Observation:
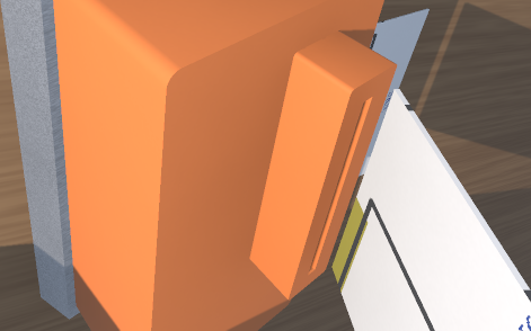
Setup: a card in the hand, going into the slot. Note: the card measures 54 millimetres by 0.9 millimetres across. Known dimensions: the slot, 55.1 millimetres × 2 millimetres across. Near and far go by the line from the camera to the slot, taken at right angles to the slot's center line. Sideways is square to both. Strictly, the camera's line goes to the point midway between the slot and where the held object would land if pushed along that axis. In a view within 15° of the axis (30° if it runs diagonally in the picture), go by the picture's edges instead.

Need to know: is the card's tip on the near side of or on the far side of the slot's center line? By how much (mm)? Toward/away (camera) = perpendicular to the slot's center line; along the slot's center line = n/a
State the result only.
near side, 5.1 mm
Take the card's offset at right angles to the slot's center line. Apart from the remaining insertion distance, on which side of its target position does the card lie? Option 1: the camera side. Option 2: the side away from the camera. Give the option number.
1
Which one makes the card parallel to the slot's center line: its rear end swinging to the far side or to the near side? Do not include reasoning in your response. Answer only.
far side
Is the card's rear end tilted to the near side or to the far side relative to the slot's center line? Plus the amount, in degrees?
near side, 22°
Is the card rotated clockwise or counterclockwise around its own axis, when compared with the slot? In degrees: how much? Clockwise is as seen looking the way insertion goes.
counterclockwise, 1°
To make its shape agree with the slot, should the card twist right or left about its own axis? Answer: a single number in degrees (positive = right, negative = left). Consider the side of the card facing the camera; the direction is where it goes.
+1
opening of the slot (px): [336, 197]
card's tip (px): [360, 188]
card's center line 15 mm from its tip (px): [393, 259]
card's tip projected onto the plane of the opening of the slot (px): [343, 175]
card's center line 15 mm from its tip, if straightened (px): [431, 245]
